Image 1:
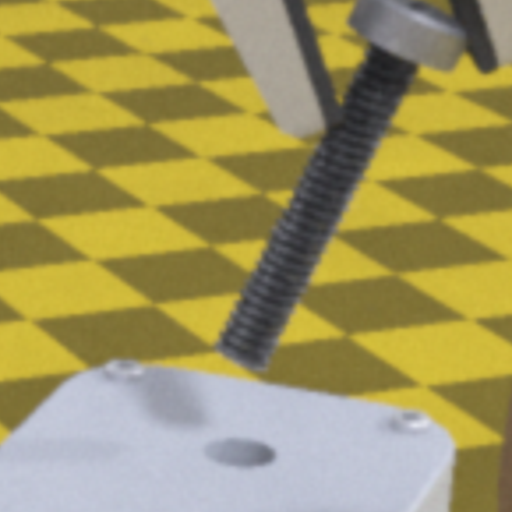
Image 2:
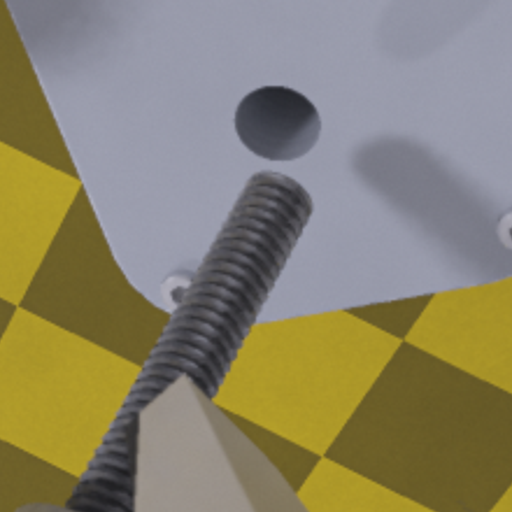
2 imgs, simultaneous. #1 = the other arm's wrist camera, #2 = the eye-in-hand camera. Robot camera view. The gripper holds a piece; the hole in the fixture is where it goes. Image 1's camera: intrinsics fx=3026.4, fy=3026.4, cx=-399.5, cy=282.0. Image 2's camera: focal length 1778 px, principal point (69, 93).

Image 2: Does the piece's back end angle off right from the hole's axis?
no
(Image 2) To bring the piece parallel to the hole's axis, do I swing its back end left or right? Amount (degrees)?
right, 11.2°
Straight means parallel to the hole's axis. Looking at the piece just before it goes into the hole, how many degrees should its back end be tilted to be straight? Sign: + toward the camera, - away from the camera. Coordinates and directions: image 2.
+19.9°
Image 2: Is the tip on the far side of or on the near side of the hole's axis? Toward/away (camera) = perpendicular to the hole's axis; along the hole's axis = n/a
far side
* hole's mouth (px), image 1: (239, 452)
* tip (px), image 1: (238, 357)
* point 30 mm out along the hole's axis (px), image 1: (259, 173)
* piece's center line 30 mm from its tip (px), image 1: (374, 94)
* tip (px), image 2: (280, 195)
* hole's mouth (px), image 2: (277, 123)
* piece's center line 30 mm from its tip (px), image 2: (118, 493)
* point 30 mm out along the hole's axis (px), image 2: (220, 331)
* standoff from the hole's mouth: 10 mm
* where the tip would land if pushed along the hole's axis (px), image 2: (295, 135)
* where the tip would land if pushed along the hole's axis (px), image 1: (232, 445)
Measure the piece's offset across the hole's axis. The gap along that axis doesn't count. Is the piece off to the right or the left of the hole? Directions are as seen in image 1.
It's off to the left.
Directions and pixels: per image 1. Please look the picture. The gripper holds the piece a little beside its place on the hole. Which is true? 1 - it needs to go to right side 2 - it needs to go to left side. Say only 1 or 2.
1
